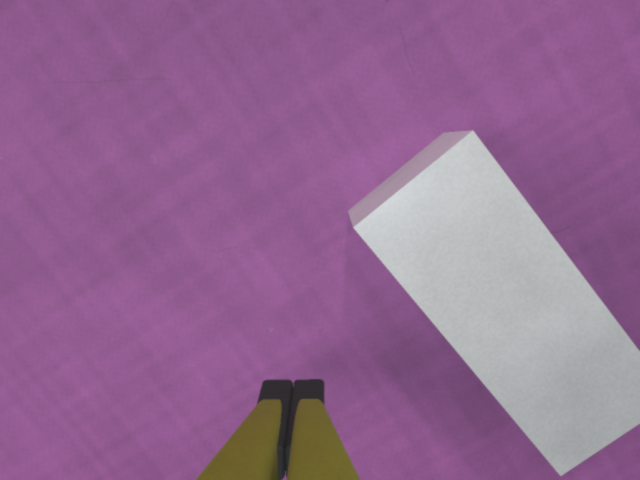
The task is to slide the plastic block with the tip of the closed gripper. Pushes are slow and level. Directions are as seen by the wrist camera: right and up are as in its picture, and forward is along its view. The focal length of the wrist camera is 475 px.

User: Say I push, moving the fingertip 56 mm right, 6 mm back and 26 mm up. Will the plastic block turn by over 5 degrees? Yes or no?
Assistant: No
